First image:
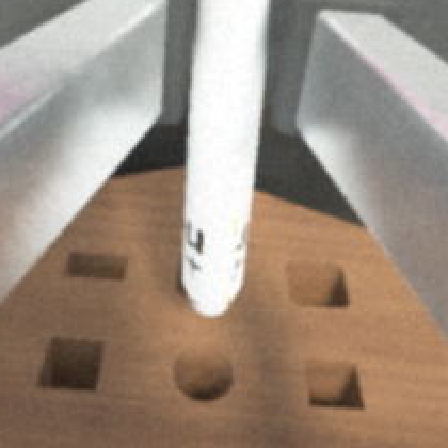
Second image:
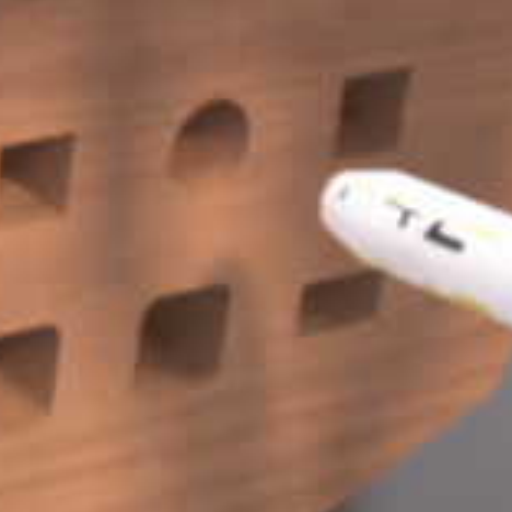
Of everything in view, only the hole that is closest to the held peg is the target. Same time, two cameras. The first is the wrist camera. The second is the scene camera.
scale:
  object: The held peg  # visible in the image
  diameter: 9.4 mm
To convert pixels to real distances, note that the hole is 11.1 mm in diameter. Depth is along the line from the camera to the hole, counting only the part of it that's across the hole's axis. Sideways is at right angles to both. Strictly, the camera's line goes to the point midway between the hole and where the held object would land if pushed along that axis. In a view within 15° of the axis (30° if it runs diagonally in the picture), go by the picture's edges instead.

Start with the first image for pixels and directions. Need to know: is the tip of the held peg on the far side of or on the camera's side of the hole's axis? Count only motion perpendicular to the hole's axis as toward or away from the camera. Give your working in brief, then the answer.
The first image: leading end at [210, 298], hole at [203, 373]
The second image: leading end at [342, 202], hole at [209, 146]
Let g be the gap along the axis, d the offset away from the first image's camera, and s the offset to the right in the first image
s ≈ -0.3 mm
In the first image it looks 10.8 mm out along the axis: 0.62 g + 0.78 d = 10.8
In the second image it looks -2.3 mm across the axis (down is positive): 0.88 d + 0.47 s = -2.3
Solving: g = 20.5 mm, d = -2.5 mm
=> camera's side
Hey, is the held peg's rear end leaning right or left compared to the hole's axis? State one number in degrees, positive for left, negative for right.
1
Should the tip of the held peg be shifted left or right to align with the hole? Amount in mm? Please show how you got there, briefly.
Leading end at [210, 298], hole at [203, 373]
Gap along the axis ≈ 20.4 mm
Pushed straight in, it lands at [200, 385]
Its miss has a component of 1.6 px left
Scale that way ≈ 5.61 px/mm
Offset = 1.6 / 5.61 = 0.3 mm
=> 0.3 mm right
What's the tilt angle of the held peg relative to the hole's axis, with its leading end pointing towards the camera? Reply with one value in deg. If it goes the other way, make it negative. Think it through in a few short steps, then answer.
If it were straight, the held peg would be seen about 44° from end-on
It's seen about 37° from end-on
Its rear end leans 44 - 37 = 7° towards the camera, so its leading end points away from the camera
=> -7
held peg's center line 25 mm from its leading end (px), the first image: [219, 186]
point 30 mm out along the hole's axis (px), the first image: [218, 243]
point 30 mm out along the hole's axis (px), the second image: [399, 263]
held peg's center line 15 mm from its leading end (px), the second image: [450, 246]
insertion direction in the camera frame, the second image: [-0.58, -0.35, 0.74]
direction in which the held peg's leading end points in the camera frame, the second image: [-0.61, -0.24, 0.75]
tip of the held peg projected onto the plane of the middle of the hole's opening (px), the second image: [216, 125]
